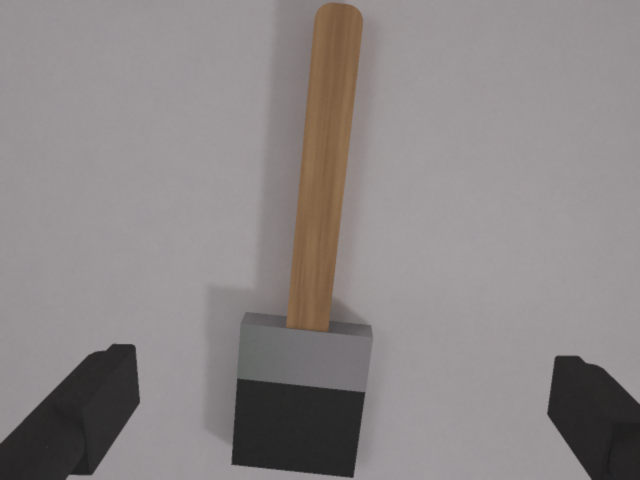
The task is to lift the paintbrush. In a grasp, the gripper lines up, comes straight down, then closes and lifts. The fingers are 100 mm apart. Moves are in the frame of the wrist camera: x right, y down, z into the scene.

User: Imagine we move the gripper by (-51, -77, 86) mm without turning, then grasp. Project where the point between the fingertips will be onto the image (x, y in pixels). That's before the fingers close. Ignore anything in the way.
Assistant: (206, 134)

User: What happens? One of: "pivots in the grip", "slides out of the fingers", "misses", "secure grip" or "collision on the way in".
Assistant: collision on the way in
